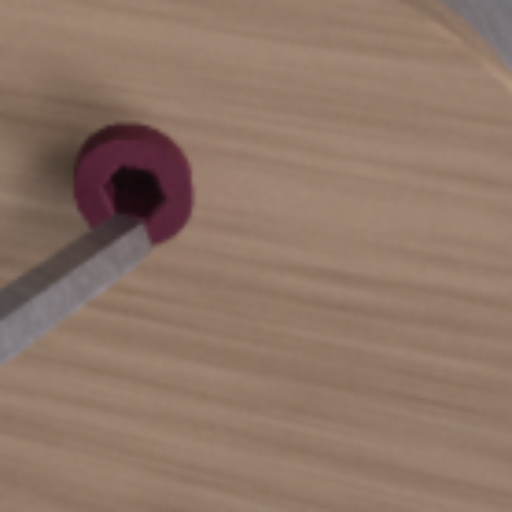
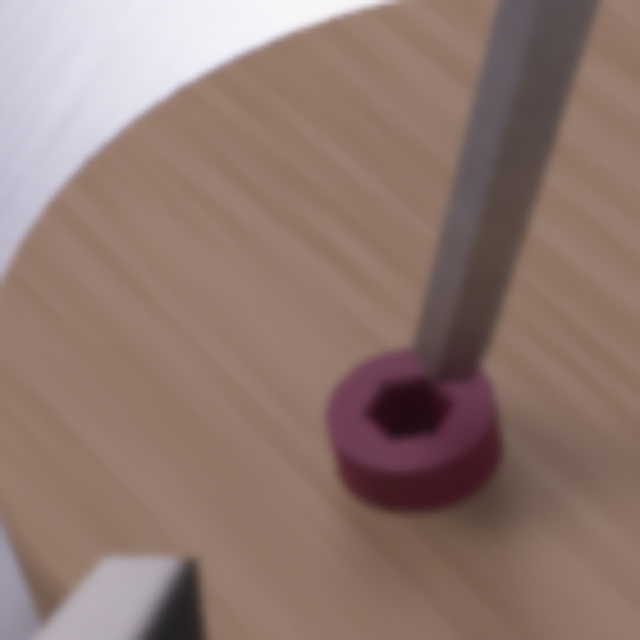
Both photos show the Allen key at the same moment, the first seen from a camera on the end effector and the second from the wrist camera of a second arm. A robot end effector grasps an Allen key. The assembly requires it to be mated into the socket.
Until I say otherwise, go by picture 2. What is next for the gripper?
Swing the Allen key's back end 11 degrees to the left and 22 degrees further from the camera, pivoting on its tip. Move the Allen key 3.1 mm to the left and 1.6 mm nearer to the camera. Then push it straight in.
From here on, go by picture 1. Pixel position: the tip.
(128, 238)
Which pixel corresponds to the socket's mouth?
(132, 193)
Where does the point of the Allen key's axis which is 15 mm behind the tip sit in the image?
(55, 289)
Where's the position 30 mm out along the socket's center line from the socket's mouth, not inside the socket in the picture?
(133, 351)
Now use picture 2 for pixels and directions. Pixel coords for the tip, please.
(450, 353)
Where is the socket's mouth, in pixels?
(410, 407)
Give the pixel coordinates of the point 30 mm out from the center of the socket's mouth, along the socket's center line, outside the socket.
(338, 38)
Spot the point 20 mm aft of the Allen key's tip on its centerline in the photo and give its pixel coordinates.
(490, 208)
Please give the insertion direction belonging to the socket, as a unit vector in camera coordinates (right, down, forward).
[0.04, 0.66, 0.75]
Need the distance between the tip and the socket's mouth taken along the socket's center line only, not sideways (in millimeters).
2.6
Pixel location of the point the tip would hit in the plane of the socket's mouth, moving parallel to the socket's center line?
(454, 381)
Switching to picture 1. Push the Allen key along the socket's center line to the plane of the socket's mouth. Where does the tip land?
(128, 226)
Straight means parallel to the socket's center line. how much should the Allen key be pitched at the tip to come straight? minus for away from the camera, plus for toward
+4°
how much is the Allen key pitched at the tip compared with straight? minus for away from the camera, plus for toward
-4°
